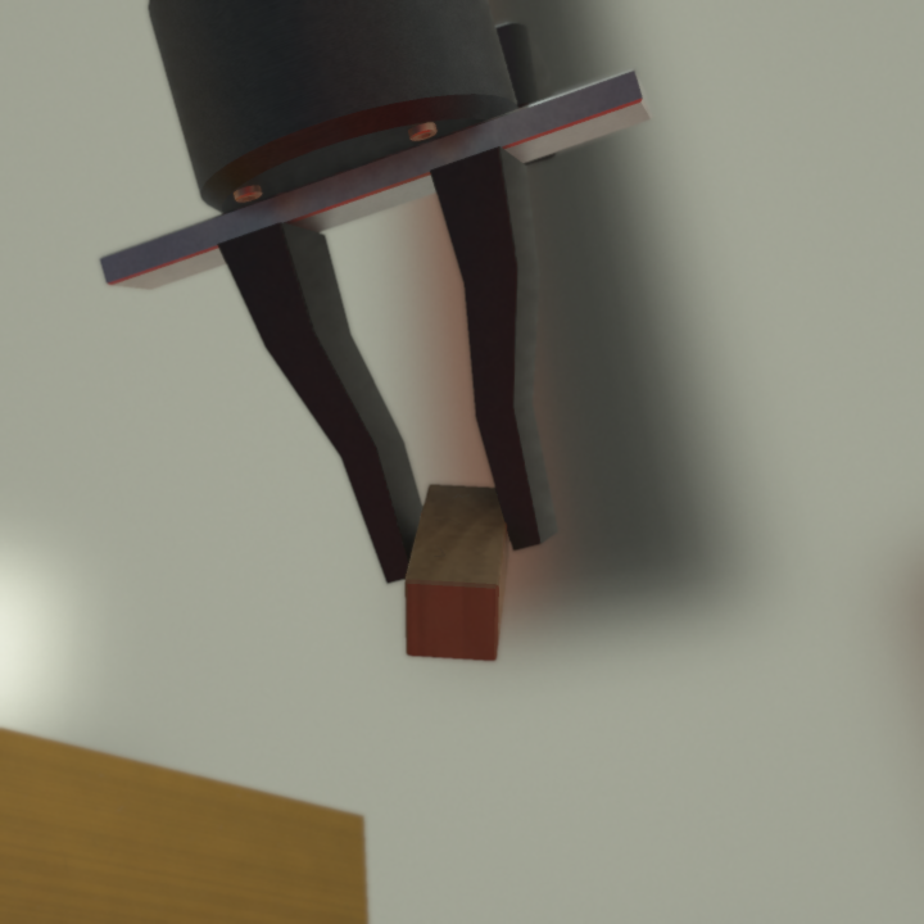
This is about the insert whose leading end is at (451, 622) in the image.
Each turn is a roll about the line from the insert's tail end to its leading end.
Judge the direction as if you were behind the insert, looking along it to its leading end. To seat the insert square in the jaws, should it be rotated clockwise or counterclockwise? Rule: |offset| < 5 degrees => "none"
clockwise
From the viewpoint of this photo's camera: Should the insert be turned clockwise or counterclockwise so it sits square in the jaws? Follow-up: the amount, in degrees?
counterclockwise, 21 degrees
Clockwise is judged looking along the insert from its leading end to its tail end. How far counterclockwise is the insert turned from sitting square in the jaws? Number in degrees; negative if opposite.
-21
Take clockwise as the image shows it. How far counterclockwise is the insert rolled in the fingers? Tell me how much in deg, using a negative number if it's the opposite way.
-21
